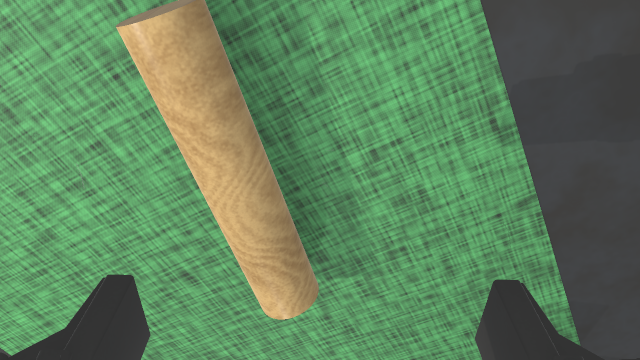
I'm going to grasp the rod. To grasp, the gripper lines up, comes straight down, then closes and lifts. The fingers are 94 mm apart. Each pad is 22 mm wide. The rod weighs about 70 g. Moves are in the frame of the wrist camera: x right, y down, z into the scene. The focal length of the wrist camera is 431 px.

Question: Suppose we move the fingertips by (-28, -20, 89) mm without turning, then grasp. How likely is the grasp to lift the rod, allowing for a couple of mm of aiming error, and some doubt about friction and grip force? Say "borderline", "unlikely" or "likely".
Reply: likely

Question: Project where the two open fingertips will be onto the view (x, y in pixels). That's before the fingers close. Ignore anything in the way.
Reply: (160, 210) and (355, 213)

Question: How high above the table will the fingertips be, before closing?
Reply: 8 mm

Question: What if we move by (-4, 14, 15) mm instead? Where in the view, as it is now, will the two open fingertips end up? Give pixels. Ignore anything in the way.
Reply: (148, 336) and (450, 340)

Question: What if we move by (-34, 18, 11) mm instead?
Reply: (44, 353) and (355, 357)
